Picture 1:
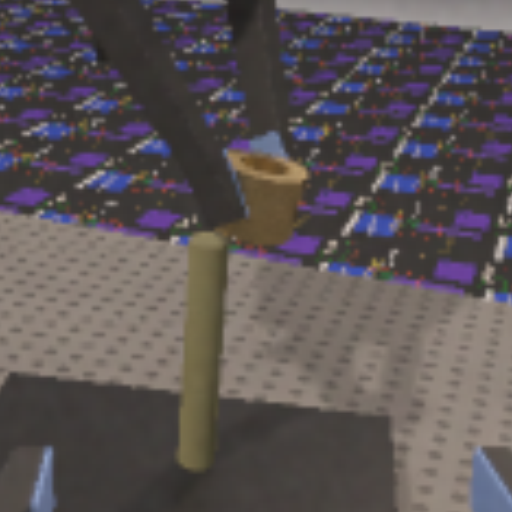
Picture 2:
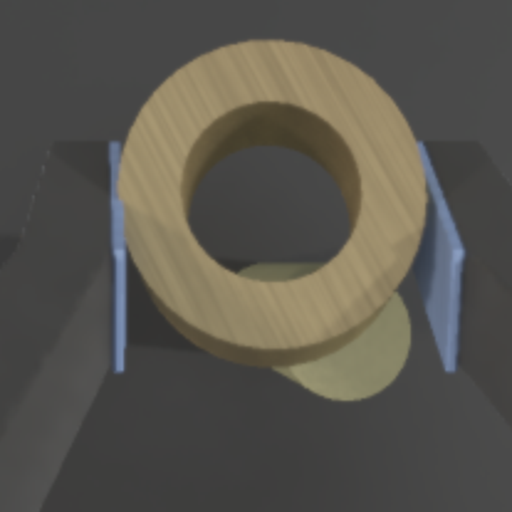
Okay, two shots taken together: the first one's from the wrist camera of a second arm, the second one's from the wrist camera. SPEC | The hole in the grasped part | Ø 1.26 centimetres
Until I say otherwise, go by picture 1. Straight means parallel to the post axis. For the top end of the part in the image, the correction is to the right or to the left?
left
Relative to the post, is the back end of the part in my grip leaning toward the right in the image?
Yes
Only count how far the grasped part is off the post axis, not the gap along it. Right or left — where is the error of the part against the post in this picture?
Right
